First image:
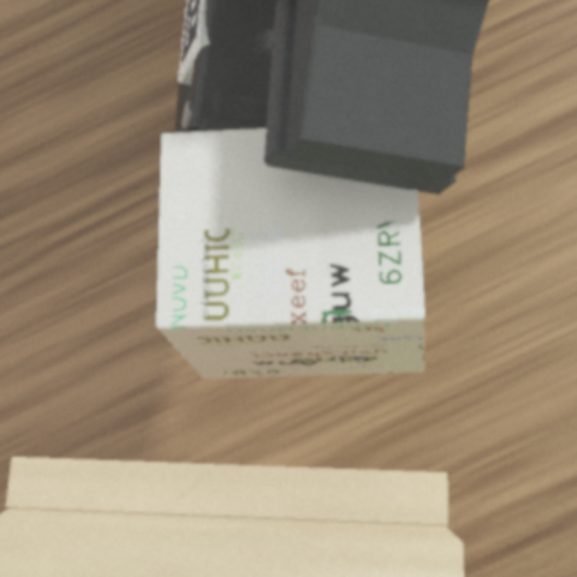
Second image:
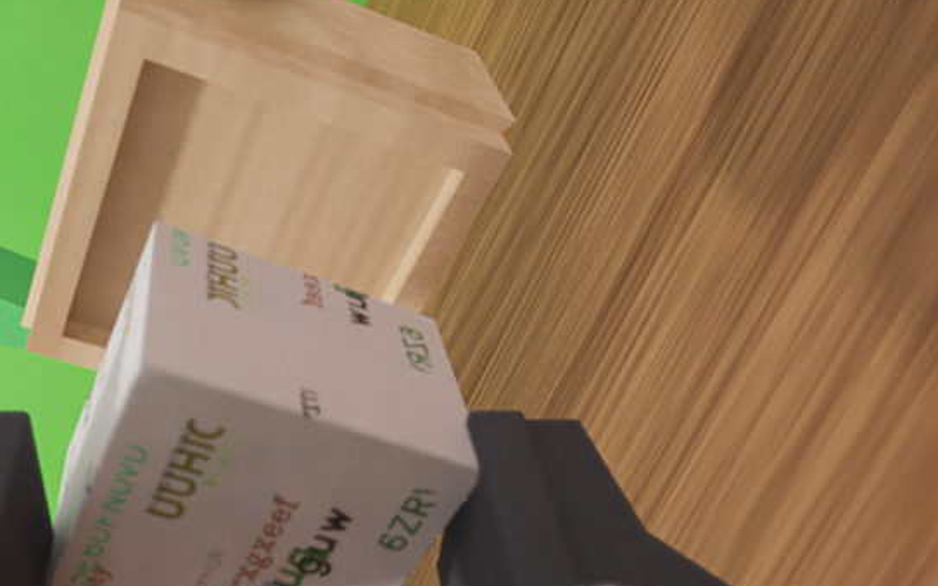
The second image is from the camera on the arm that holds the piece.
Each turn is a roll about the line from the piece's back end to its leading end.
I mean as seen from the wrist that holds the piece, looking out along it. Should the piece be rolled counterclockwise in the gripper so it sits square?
Yes

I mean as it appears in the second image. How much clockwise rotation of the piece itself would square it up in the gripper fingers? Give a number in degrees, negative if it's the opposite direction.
-22
